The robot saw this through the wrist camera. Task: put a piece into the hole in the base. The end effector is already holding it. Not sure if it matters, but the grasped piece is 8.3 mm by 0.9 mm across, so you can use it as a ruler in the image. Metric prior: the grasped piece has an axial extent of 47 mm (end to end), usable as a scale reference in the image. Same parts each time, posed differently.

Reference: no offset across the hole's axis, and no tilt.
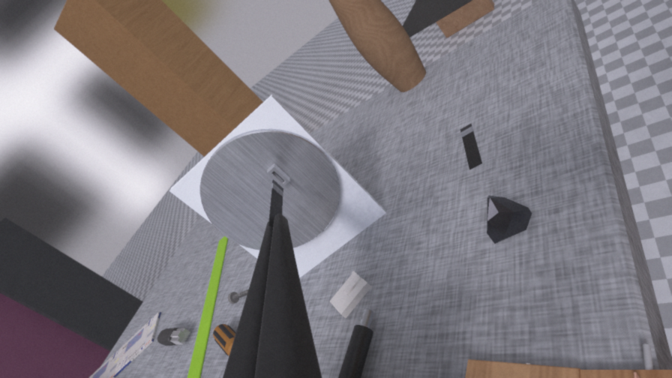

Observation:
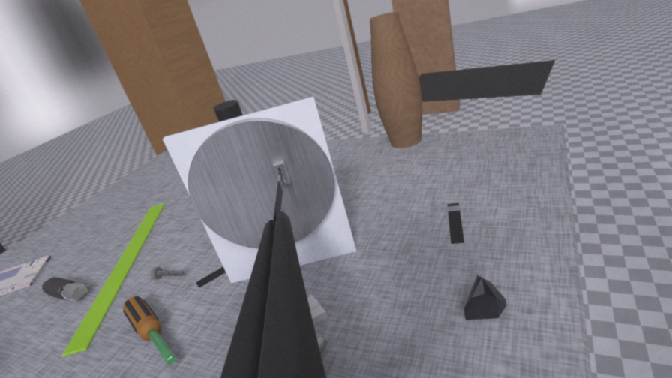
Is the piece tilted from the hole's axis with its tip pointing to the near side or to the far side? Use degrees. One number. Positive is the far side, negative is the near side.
-9

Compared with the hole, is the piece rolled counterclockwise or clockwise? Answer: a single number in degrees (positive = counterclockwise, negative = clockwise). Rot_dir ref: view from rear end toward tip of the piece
-3

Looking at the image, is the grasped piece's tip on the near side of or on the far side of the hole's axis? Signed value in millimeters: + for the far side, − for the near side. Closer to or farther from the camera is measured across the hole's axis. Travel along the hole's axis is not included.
0

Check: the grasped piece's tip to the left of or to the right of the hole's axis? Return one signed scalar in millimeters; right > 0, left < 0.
0

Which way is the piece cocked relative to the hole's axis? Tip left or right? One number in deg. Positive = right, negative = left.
1

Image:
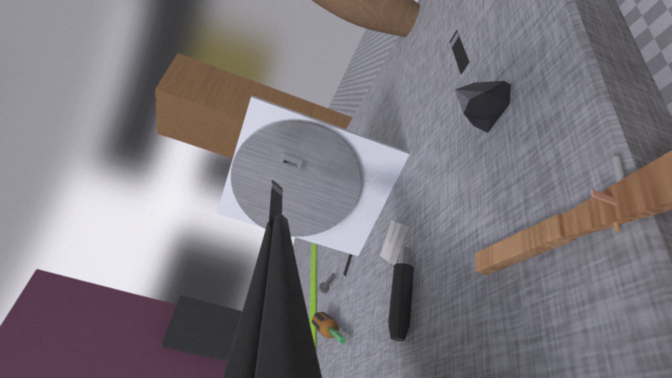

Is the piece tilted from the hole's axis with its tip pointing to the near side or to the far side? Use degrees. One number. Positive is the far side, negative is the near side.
-1

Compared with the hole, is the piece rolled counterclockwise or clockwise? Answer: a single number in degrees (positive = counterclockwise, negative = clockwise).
-26

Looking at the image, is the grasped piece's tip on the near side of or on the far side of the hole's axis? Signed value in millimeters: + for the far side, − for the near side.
2

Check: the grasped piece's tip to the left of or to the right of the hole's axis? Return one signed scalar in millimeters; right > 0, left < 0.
-6

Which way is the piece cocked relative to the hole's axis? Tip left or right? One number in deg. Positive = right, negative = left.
-5

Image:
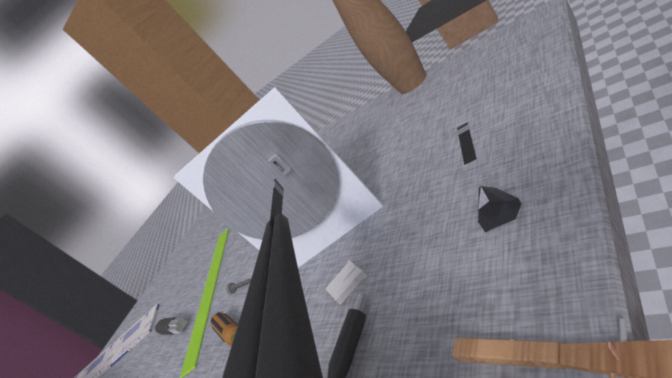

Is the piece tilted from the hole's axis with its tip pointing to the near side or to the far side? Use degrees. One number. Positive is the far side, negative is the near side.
-2

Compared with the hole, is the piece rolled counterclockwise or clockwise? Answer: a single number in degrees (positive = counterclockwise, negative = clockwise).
-6

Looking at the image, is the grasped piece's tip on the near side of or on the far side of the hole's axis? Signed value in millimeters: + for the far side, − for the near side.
2

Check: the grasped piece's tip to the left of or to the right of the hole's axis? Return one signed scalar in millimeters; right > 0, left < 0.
1

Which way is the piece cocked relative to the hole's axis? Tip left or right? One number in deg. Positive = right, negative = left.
0

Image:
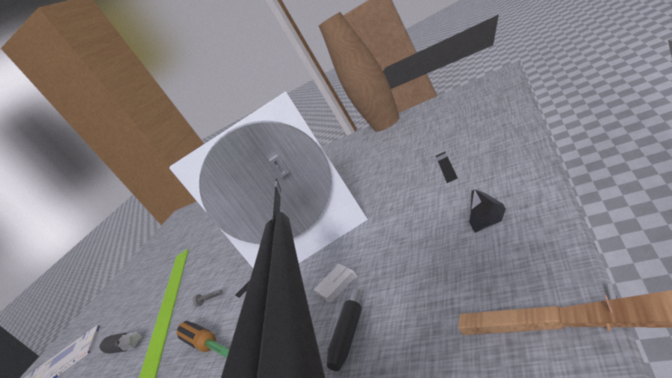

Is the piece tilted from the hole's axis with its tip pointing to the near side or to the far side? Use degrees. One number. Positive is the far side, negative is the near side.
-8

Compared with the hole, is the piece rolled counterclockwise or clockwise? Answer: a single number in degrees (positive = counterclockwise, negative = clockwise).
-15

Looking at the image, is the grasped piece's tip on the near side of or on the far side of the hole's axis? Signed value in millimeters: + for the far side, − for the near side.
1

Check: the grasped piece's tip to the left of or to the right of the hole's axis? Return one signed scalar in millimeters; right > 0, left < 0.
-2

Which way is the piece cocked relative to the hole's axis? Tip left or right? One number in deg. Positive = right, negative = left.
6

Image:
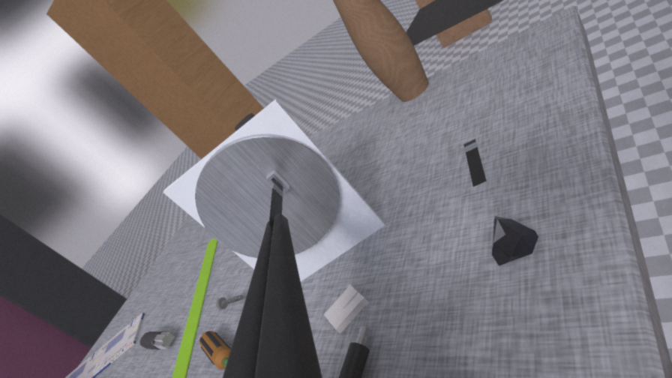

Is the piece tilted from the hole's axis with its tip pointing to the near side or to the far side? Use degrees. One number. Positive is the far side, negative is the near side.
0

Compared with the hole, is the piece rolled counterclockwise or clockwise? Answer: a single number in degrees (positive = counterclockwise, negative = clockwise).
1

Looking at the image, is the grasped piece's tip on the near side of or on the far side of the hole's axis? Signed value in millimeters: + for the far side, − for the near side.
0

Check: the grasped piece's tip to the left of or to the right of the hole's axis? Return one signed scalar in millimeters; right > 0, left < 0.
0

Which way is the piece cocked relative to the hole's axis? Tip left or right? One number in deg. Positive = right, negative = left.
0

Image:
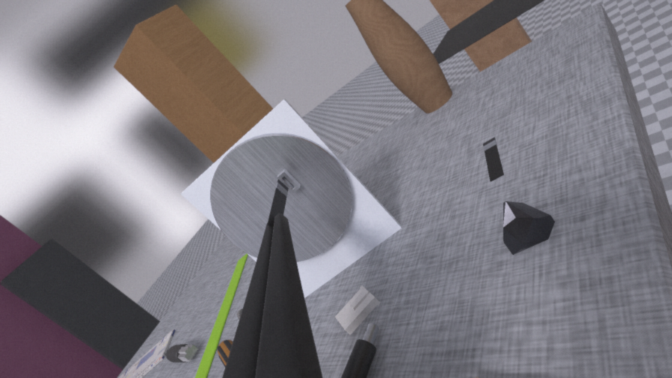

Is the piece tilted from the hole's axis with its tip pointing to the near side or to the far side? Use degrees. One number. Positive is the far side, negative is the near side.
-5

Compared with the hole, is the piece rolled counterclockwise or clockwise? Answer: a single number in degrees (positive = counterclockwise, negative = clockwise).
1

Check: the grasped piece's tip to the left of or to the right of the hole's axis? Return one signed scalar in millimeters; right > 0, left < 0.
-3

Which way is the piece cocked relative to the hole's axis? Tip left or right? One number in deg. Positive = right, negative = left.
-3

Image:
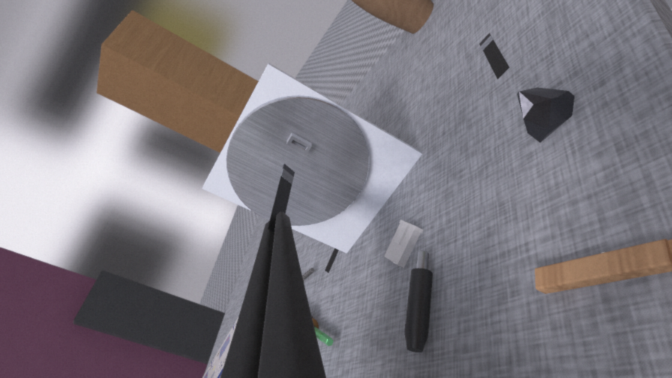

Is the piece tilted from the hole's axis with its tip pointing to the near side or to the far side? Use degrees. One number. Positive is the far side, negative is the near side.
-17

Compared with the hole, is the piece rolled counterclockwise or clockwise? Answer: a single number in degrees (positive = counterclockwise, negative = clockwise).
-17

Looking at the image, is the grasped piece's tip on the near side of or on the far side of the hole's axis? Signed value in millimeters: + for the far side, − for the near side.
9

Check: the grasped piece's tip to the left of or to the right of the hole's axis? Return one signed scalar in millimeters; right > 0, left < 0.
-6

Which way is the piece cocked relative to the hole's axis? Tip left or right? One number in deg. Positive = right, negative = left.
9
